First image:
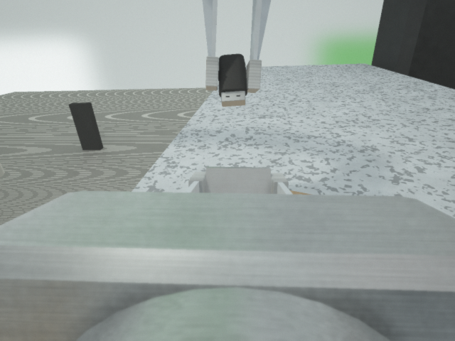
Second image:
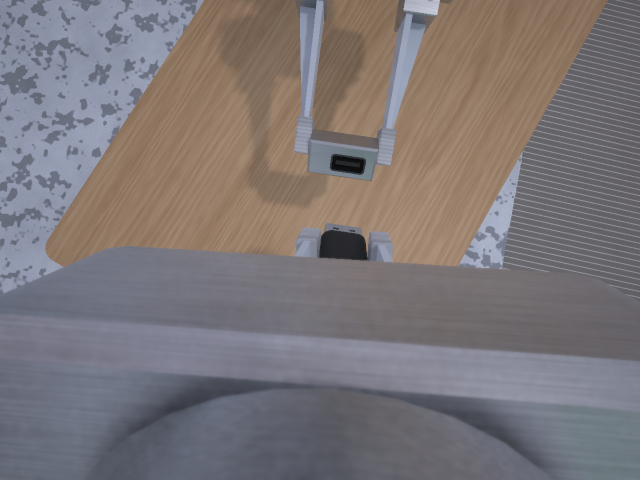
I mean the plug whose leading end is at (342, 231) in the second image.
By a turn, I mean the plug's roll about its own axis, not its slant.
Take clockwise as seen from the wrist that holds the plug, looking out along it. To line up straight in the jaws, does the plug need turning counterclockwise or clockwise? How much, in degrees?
counterclockwise, 9°

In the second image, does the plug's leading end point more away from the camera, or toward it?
away
